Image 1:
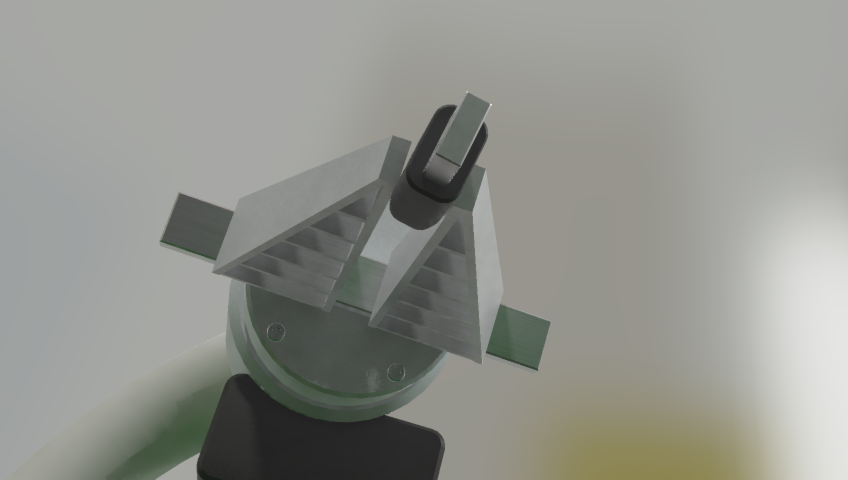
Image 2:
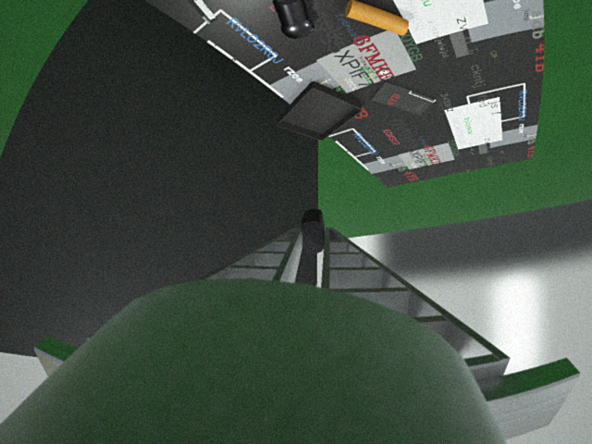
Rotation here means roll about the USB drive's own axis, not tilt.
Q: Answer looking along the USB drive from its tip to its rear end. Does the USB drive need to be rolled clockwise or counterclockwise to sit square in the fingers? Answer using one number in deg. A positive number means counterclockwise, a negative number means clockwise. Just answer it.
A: 8
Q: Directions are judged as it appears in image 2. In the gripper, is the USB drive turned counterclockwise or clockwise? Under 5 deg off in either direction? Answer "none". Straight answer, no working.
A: counterclockwise
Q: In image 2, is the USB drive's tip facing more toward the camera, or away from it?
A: away
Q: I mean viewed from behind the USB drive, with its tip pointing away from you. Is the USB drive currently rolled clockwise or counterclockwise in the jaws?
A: counterclockwise
